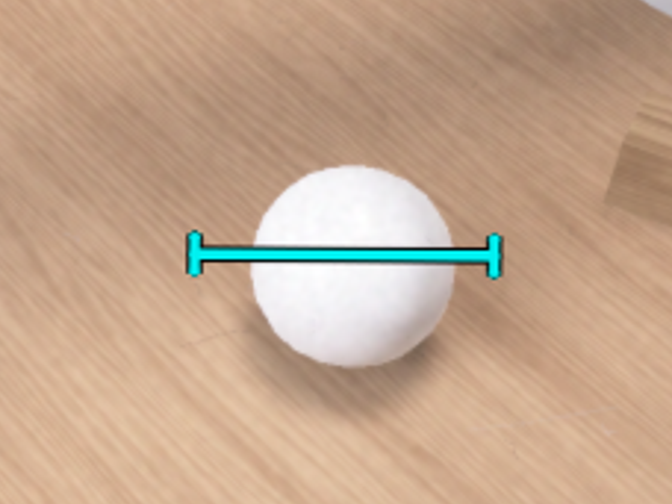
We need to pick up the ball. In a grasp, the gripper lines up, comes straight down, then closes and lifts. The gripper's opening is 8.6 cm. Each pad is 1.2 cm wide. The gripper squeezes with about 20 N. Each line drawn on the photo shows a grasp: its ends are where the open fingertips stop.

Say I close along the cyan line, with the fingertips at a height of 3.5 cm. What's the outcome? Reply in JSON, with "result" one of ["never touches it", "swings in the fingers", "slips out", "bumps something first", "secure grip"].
{"result": "secure grip"}
